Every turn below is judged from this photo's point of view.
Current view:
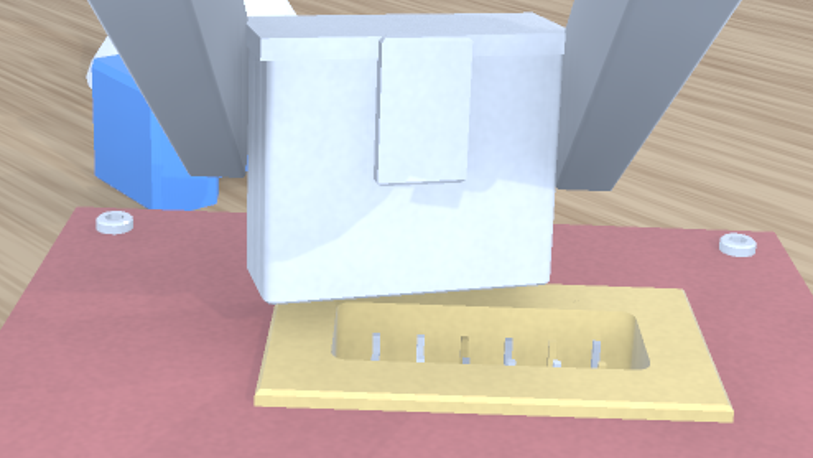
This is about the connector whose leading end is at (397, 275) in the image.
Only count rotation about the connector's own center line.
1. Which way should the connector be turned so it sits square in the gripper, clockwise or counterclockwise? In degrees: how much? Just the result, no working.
16° clockwise
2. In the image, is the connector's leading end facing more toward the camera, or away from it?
Away
